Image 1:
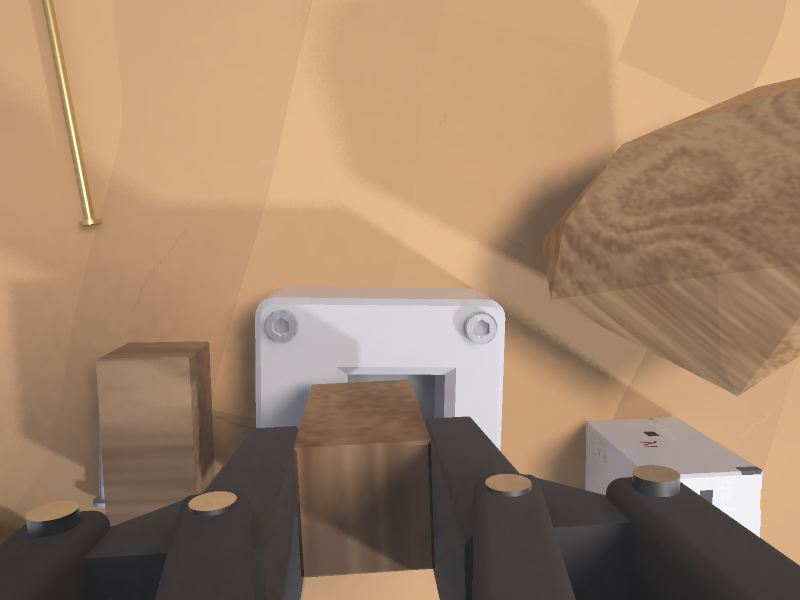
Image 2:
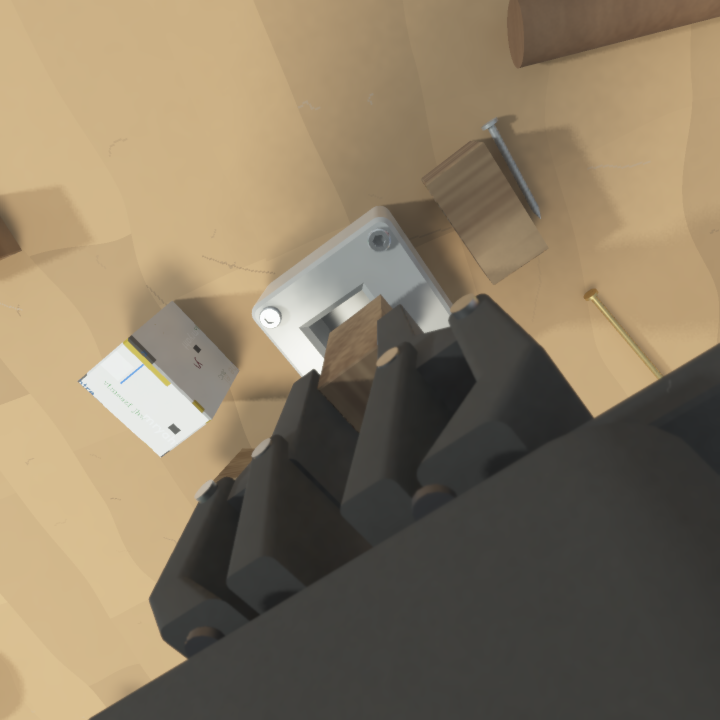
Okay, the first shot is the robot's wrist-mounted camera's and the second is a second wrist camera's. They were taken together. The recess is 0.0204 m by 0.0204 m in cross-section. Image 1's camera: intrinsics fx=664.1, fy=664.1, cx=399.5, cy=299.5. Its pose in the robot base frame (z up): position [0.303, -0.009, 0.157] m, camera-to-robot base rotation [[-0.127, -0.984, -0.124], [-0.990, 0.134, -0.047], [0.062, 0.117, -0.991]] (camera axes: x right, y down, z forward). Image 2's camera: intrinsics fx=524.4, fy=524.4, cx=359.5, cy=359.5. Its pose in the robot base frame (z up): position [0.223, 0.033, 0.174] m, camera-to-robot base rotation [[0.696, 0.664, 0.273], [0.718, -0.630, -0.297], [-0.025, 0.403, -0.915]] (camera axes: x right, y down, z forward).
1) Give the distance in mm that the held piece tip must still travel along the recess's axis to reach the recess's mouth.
7 mm
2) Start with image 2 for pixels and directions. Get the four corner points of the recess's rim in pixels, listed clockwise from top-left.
(307, 329), (361, 291), (400, 344), (347, 378)
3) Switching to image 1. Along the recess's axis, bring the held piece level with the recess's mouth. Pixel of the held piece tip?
(363, 418)
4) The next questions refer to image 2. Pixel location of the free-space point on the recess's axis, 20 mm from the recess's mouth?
(351, 363)
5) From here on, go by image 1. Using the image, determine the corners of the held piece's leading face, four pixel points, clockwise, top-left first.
(314, 386), (408, 381), (411, 470), (319, 476)
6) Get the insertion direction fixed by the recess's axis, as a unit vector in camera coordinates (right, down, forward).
[-0.06, -0.12, 0.99]
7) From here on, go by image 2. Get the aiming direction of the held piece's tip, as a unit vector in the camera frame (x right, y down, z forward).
[0.03, -0.40, 0.92]
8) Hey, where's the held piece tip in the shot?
(375, 337)
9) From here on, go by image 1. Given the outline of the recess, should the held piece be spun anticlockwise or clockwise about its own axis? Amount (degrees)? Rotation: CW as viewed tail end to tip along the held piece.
3° clockwise
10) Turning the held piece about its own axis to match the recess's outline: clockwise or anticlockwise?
clockwise
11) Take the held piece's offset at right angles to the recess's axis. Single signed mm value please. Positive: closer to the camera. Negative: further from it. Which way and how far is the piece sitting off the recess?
2
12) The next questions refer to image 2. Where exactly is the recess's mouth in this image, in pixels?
(354, 336)
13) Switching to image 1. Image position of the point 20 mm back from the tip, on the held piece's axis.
(364, 466)
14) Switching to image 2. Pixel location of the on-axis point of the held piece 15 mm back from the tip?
(375, 357)
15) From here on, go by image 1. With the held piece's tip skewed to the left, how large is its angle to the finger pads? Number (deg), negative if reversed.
0
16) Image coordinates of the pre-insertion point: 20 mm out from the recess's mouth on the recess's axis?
(402, 460)
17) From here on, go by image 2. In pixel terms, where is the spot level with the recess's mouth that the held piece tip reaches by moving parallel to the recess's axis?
(375, 328)
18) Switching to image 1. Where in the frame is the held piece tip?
(363, 428)
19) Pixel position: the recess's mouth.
(395, 425)
